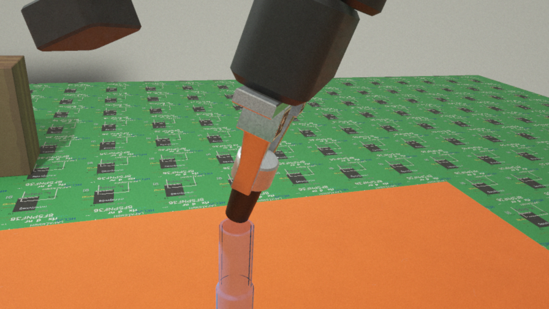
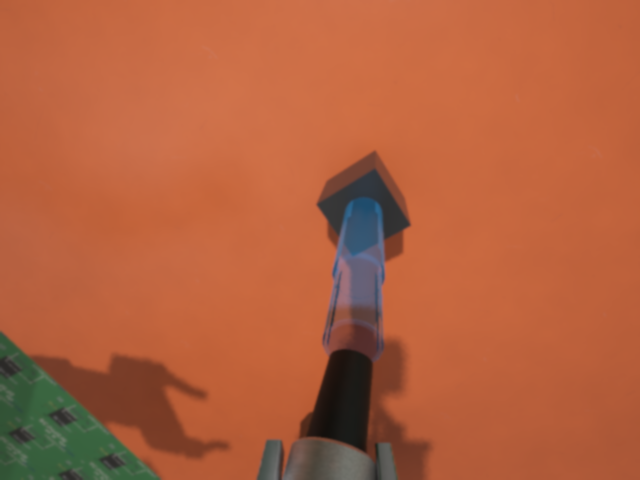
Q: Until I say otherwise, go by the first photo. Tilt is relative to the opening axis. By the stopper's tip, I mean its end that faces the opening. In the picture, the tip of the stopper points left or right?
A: left

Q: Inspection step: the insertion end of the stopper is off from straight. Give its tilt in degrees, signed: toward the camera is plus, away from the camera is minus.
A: -11.2°

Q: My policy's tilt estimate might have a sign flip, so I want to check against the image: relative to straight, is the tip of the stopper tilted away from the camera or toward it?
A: The tip is tilted away from the camera.
